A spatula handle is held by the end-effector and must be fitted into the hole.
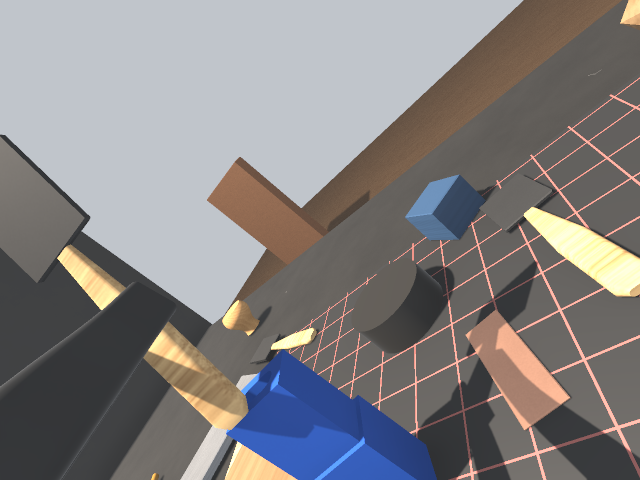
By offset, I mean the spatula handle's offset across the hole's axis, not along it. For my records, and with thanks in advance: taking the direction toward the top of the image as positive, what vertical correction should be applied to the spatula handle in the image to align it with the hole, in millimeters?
+10.5 mm
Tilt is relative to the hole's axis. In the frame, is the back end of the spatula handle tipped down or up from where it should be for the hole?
up
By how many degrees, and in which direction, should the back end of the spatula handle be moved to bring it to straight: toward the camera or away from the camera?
11°, toward the camera
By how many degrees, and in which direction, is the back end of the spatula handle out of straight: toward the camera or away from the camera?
11°, away from the camera
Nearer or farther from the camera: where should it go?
farther
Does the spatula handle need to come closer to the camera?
No.
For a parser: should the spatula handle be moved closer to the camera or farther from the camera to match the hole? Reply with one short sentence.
It should be moved farther from the camera.
